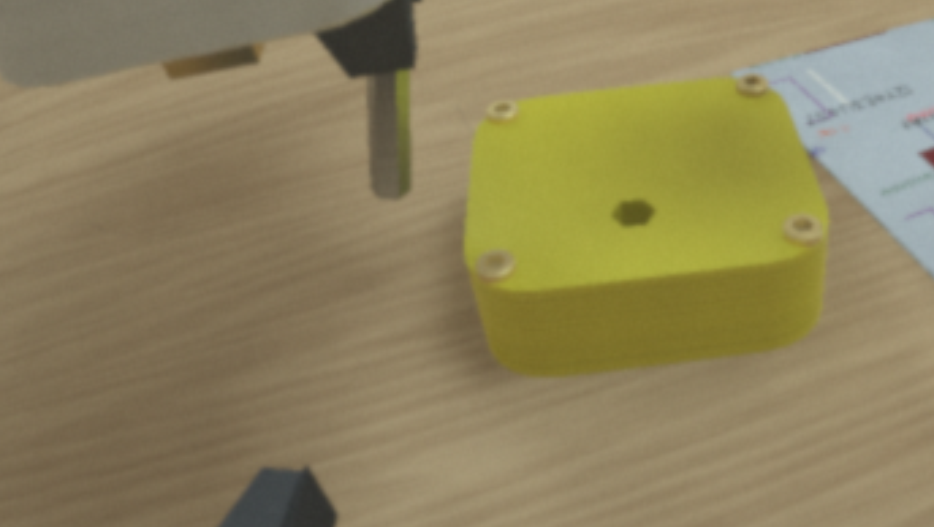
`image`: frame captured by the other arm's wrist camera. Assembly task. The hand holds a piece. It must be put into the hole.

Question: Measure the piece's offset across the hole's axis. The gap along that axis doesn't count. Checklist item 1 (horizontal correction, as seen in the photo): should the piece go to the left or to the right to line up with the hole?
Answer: Right
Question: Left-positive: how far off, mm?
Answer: 38.9 mm
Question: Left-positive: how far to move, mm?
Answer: -38.9 mm
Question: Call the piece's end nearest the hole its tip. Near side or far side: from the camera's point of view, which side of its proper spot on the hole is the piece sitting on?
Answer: Far side
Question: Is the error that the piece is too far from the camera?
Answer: Yes
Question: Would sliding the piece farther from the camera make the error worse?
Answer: Yes
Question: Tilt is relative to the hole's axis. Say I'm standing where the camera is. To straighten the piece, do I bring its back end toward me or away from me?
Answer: Toward
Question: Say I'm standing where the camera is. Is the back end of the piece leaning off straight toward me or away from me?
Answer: Away
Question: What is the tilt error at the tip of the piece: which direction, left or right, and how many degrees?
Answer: Left, 11.6°
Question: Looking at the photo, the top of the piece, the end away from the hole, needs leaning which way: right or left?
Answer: left
